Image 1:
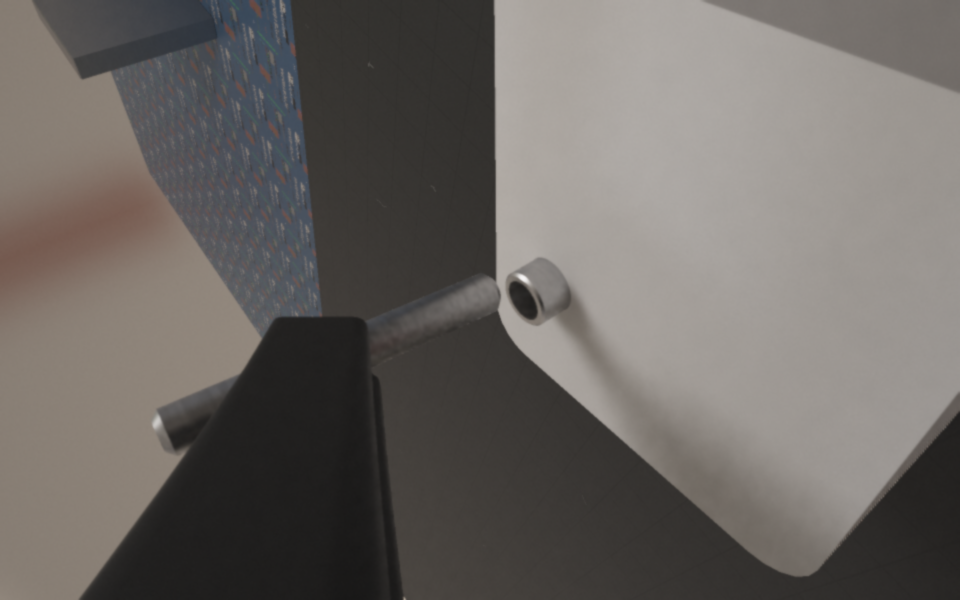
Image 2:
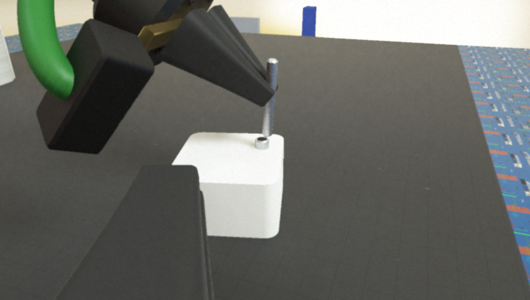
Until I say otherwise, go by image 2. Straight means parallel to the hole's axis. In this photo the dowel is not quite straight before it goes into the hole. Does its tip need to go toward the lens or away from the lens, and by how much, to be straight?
Toward the lens, 5°
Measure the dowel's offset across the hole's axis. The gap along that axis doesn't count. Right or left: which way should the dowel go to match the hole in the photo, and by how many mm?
Left, 3.3 mm
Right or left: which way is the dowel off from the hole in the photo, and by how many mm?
Right, 3.3 mm
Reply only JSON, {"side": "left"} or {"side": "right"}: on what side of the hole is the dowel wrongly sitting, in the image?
{"side": "right"}
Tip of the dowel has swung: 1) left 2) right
1
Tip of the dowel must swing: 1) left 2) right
2
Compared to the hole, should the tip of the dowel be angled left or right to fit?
Right.
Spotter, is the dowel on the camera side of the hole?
Yes
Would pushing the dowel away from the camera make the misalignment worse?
No
